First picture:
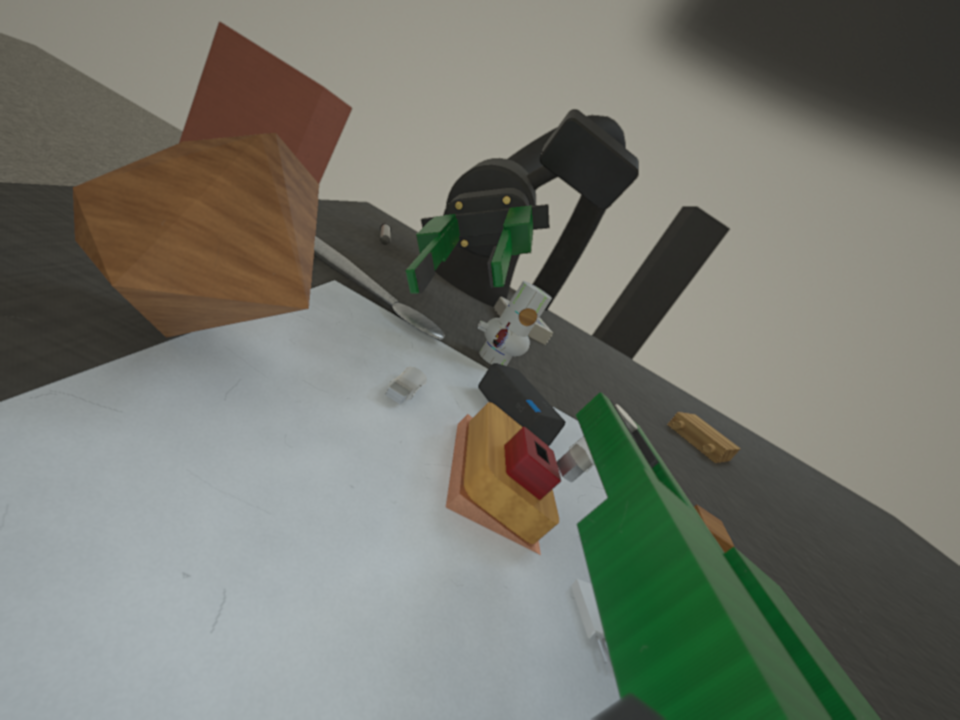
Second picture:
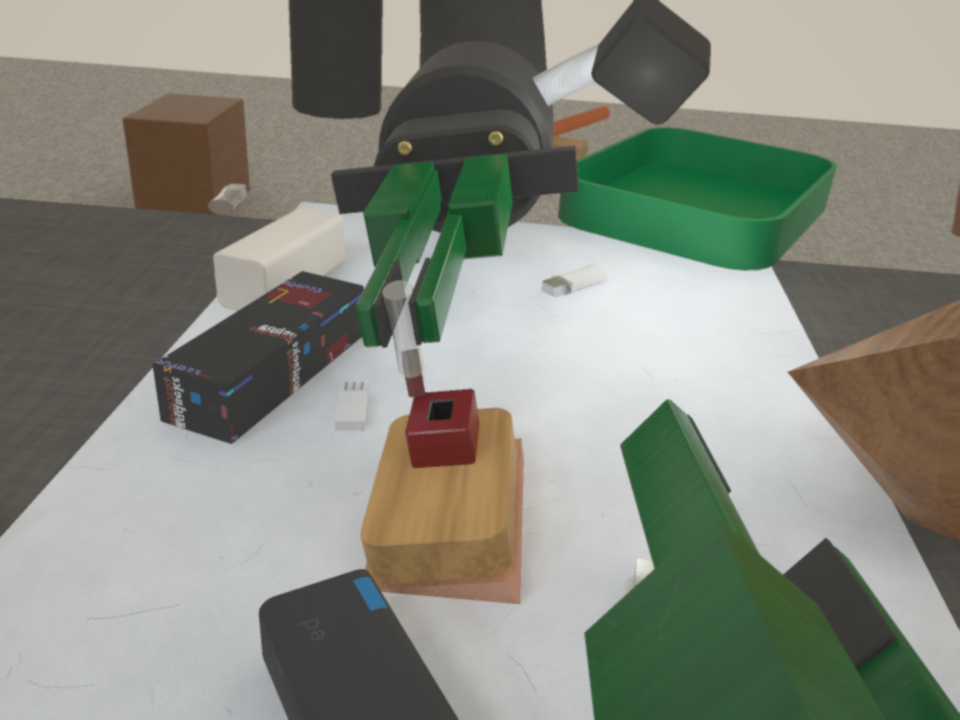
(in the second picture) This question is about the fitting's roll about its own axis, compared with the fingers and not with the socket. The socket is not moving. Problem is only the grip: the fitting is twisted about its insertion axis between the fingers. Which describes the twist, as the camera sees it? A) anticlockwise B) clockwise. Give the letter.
A
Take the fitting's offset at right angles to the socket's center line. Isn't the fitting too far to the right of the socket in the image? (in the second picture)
No
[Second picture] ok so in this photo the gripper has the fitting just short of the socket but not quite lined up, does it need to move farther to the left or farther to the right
farther to the right
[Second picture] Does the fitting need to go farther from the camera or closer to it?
Closer to the camera, by 9.2 mm.
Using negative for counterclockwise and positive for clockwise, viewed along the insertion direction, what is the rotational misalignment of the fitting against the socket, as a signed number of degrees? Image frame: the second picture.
-10°
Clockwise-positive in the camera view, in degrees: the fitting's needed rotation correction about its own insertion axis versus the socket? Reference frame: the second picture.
10°
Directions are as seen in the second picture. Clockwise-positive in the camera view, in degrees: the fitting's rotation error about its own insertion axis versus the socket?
-10°
